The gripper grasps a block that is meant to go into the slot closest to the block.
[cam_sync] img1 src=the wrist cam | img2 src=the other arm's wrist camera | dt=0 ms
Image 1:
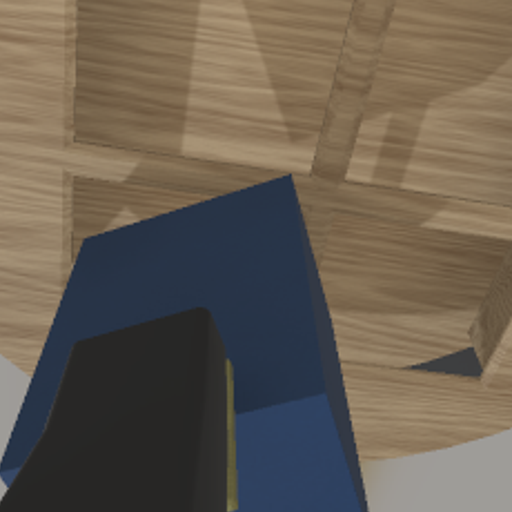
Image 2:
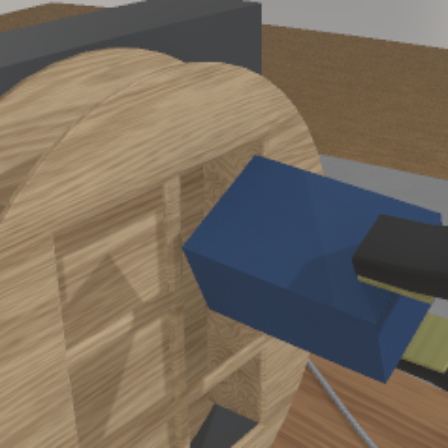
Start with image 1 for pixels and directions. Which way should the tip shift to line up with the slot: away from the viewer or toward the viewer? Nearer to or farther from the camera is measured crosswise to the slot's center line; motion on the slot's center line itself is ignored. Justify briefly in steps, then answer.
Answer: Image 1: tip at [212, 281], slot at [177, 274]
Image 2: tip at [231, 232], slot at [227, 209]
Let g be the gap along the axis, d the offset away from image 1's camera, and s the offset to the right in image 1
s ≈ 7.9 mm
In image 1 it looks 0.5 mm out along the axis: 0.53 g + 0.84 d - 0.04 s = 0.5
In image 2 it looks 3.9 mm out along the axis: 0.83 g - 0.31 d - 0.47 s = 3.9
Solving: g = 7.7 mm, d = -3.9 mm
=> Away
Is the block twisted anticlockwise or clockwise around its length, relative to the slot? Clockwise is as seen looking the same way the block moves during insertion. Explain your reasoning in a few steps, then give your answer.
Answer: Across its tip, its midline runs from [117, 308] to [312, 252]
Matched to the slot, that would run from [109, 266] to [313, 295]
So it's rolled about 27° anticlockwise
=> Anticlockwise
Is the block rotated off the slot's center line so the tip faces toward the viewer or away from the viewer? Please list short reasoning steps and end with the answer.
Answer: Tip at [212, 281]
10 mm back along its center line: [210, 304]
If it were straight, that would be at [211, 306]
The difference has a component of 2.6 px toward the viewer
At about 3.91 px/mm, that's 2.6 / 3.91 = 0.7 mm
Its rear end leans asin(0.7 / 10) = 4° that way, so its tip points away from the viewer
=> Away
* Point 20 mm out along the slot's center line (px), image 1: [172, 325]
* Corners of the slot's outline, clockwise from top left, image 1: [72, 178], [302, 211], [265, 355], [68, 330]
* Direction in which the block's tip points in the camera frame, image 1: [0.03, -0.62, 0.79]
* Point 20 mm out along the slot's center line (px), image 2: [271, 222]
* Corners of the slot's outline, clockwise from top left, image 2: [181, 177], [266, 139], [265, 235], [185, 283]
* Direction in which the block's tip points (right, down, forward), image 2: [-0.83, -0.28, 0.49]
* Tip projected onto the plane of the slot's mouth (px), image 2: [214, 227]
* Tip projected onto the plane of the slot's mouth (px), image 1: [212, 262]
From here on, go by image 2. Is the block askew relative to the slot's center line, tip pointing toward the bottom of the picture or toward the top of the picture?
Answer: Up
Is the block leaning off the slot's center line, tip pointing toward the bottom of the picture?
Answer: No
